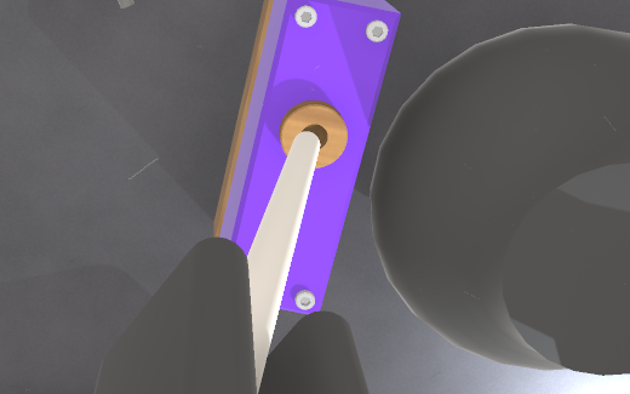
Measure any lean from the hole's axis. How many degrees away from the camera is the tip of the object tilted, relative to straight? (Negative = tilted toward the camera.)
8°

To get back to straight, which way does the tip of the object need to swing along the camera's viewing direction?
Toward the camera

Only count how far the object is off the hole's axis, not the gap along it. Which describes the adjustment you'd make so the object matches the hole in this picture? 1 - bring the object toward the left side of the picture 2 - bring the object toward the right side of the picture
2

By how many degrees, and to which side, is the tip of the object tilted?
7° to the right

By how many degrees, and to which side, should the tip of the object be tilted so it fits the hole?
7° to the left

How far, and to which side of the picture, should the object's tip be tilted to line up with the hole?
7° to the left

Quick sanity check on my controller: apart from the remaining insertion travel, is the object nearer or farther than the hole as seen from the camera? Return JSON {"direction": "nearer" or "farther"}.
{"direction": "nearer"}

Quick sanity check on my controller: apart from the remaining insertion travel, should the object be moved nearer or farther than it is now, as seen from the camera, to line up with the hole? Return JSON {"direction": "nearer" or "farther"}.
{"direction": "farther"}
